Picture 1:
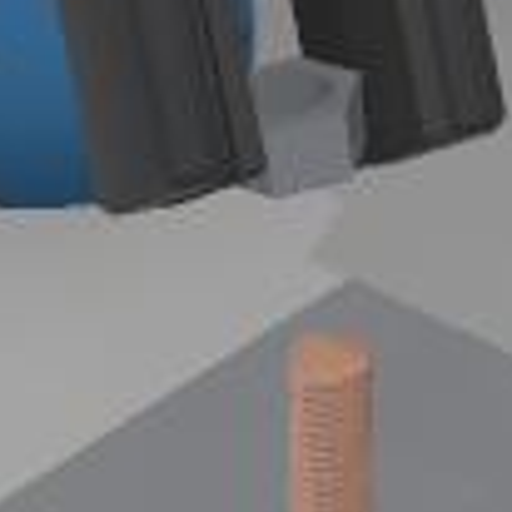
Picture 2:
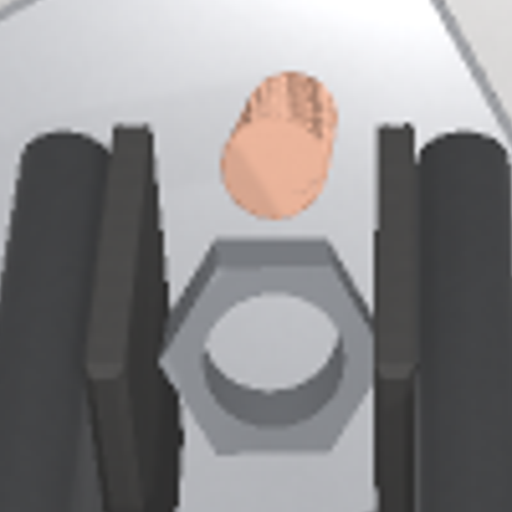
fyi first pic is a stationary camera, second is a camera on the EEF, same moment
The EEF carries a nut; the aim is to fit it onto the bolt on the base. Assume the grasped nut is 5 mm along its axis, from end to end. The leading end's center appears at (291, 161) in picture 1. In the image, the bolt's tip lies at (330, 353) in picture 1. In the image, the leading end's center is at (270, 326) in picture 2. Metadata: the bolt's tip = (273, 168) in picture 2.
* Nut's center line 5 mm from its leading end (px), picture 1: (282, 94)
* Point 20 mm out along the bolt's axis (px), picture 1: (329, 97)
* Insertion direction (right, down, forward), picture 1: [-0.03, 0.82, 0.57]
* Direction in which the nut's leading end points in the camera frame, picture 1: [0.09, 0.85, 0.51]
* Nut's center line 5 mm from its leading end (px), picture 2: (273, 361)
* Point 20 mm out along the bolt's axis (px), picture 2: (249, 237)
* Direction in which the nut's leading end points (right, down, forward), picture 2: [-0.09, -0.26, 0.96]
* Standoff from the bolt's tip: 11.7 mm
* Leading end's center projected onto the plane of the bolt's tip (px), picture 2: (282, 279)
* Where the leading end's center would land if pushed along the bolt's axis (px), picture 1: (293, 306)
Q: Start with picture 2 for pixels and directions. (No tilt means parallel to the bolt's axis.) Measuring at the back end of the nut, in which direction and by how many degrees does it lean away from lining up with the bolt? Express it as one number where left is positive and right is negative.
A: -5°
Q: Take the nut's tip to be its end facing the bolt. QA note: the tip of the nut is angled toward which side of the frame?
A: Left
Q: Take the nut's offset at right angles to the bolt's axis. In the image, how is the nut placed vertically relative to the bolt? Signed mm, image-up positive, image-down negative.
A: -6.2 mm
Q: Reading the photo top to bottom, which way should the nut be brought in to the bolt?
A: Toward the top
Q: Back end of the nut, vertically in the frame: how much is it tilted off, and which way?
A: 6°, down
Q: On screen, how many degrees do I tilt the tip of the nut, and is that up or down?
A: 6°, down
